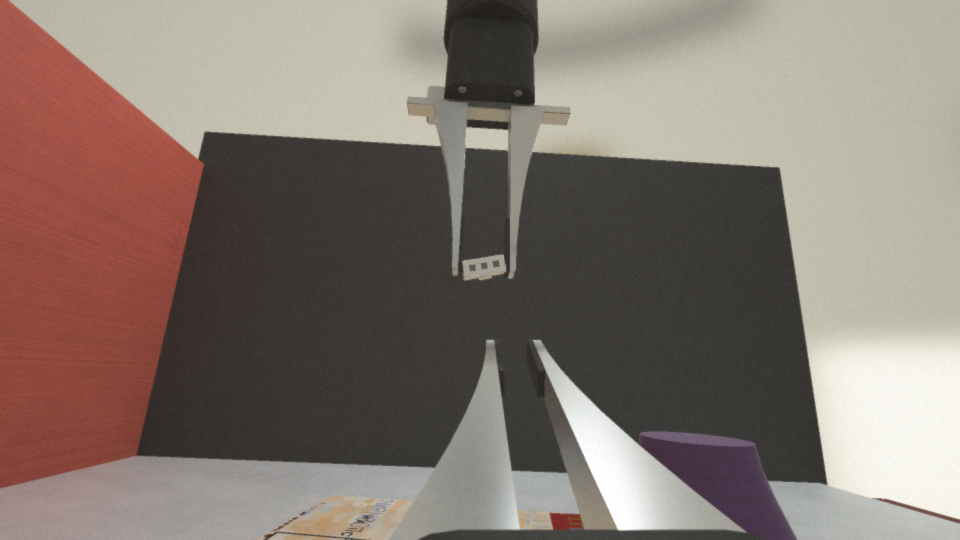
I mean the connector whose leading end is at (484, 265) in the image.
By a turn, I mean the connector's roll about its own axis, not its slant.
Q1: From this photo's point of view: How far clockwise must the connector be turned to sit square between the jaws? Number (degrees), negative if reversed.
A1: 12
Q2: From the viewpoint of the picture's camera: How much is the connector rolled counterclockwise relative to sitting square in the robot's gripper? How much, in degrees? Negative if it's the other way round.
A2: 12
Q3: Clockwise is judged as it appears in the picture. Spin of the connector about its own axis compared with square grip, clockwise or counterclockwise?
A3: counterclockwise
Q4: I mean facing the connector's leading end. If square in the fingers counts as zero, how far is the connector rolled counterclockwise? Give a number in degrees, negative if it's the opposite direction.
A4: 12
